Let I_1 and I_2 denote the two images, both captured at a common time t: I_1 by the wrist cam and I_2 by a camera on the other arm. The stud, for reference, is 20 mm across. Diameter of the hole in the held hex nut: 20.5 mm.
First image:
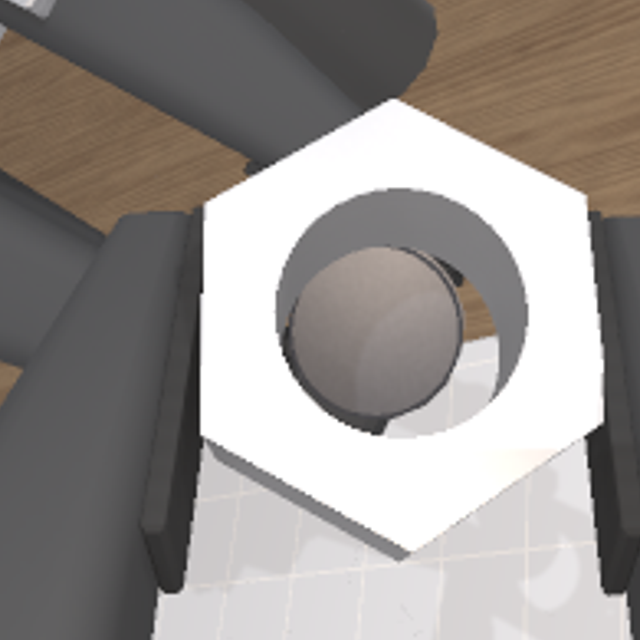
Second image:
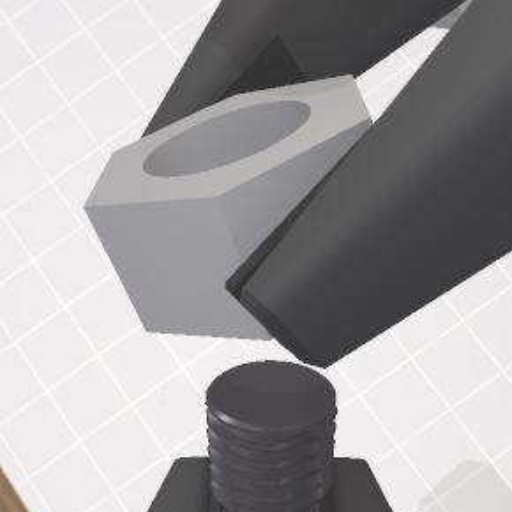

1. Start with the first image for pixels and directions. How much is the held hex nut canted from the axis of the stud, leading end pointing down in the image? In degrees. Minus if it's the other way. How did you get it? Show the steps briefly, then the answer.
Leading end at (390, 352)
10 mm back along its center line: (397, 328)
If it were straight, that would be at (390, 364)
The difference has a component of 36.1 px up in the image
At about 11.84 px/mm, that's 36.1 / 11.84 = 3.0 mm
Its back end leans asin(3.0 / 10) = 17° that way, so its leading end points down in the image
Answer: 17
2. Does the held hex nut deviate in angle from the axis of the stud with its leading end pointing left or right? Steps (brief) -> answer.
Leading end at (390, 352)
10 mm back along its center line: (397, 328)
If it were straight, that would be at (390, 364)
The difference has a component of 6.8 px right
At about 11.63 px/mm, that's 6.8 / 11.63 = 0.6 mm
Its back end leans asin(0.6 / 10) = 3° that way, so its leading end points left
Answer: left
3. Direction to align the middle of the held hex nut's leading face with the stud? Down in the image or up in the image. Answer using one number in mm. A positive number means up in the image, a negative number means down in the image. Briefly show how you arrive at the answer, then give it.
Leading end at (390, 352), stud at (375, 330)
Gap along the axis ≈ 18.4 mm
Pushed straight on, it lands at (391, 334)
Its miss has a component of 3.8 px down in the image
Scale that way ≈ 9.31 px/mm
Offset = 3.8 / 9.31 = 0.4 mm
Answer: 0.4
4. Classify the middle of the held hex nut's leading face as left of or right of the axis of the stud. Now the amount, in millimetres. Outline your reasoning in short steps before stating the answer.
Leading end at (390, 352), stud at (375, 330)
Gap along the axis ≈ 18.4 mm
Pushed straight on, it lands at (391, 334)
Its miss has a component of 16.4 px right
Scale that way ≈ 9.15 px/mm
Offset = 16.4 / 9.15 = 1.8 mm
Answer: right, 1.8 mm
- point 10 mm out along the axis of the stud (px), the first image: (373, 339)
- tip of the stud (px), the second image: (271, 390)
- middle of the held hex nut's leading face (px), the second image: (268, 265)
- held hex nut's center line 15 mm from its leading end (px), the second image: (231, 153)
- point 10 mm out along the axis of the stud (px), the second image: (271, 329)
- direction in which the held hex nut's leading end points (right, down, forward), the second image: [0.28, 0.73, 0.62]
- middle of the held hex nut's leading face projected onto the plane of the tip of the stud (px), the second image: (268, 384)
